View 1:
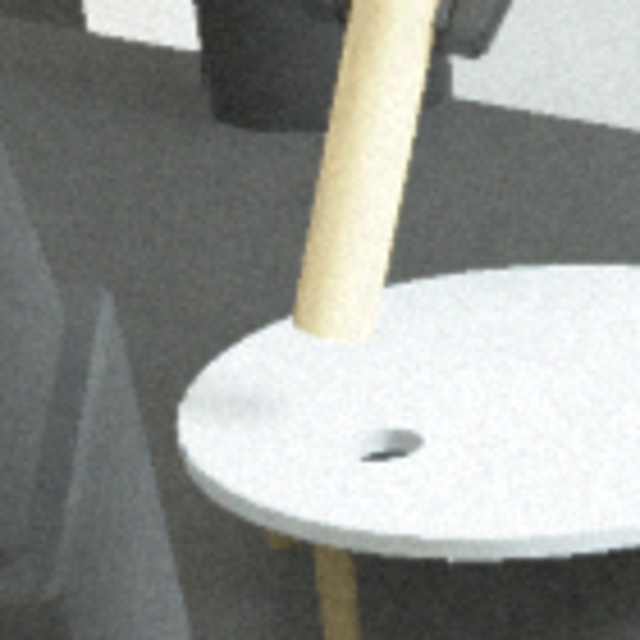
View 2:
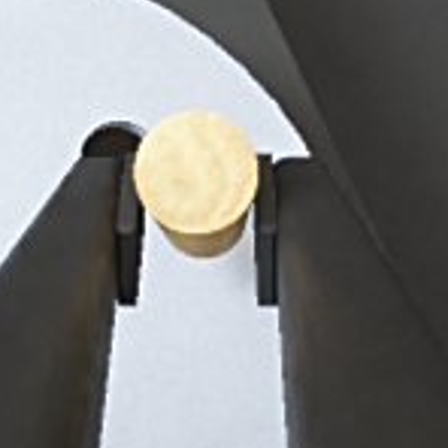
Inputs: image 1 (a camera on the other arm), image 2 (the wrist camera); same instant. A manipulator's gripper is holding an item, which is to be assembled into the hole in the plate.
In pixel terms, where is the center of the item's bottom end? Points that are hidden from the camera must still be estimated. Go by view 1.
[332, 331]

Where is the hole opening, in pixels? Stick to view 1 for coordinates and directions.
[383, 444]

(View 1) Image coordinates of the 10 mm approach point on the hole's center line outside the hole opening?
[375, 374]

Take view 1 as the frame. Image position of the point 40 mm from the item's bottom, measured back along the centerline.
[390, 33]

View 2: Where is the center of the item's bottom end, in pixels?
[203, 215]

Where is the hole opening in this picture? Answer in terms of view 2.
[121, 161]

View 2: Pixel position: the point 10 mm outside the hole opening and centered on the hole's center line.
[138, 142]

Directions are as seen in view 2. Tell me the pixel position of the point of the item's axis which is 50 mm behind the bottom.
[197, 180]

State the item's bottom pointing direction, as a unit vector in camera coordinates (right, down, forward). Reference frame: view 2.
[0.01, 0.21, 0.98]

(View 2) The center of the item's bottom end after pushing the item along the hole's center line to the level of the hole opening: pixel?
[179, 235]

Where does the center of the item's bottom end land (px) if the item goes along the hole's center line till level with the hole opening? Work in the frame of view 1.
[342, 416]

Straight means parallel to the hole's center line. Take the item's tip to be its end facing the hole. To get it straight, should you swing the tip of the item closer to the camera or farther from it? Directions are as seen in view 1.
farther

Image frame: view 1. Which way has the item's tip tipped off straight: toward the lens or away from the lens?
Toward the lens, by 5°.

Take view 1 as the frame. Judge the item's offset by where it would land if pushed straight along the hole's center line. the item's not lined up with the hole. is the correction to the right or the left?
to the right

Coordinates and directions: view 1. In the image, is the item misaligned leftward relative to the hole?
Yes

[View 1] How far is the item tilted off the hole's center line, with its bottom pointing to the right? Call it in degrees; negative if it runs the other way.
-17

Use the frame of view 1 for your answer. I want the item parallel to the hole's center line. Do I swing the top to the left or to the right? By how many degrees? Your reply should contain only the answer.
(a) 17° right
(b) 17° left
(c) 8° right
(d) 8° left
b

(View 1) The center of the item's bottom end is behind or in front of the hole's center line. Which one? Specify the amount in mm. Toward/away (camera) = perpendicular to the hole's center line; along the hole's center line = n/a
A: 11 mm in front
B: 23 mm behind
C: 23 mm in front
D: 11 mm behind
D

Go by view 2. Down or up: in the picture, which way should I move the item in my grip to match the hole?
up

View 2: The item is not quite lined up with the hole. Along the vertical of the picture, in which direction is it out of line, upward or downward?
Downward

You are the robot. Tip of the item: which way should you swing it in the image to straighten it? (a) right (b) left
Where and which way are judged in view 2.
b

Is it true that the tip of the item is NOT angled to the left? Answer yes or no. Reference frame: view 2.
yes
